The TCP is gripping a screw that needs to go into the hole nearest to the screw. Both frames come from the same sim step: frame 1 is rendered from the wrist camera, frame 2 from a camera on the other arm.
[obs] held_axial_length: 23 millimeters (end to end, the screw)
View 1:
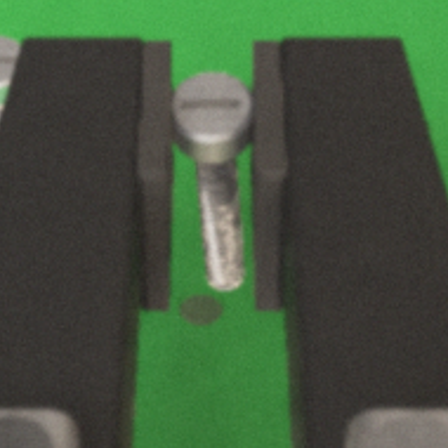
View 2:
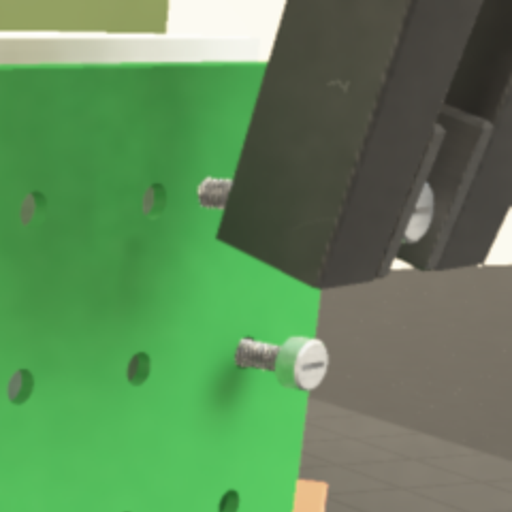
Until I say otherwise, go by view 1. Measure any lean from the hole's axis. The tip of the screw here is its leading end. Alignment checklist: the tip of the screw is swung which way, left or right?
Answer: right
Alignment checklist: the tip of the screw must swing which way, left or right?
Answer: left
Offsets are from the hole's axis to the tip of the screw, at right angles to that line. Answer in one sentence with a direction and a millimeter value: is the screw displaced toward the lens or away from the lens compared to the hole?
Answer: It is displaced 1.7 mm toward the lens.
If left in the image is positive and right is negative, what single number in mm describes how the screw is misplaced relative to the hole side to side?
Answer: -1.9 mm
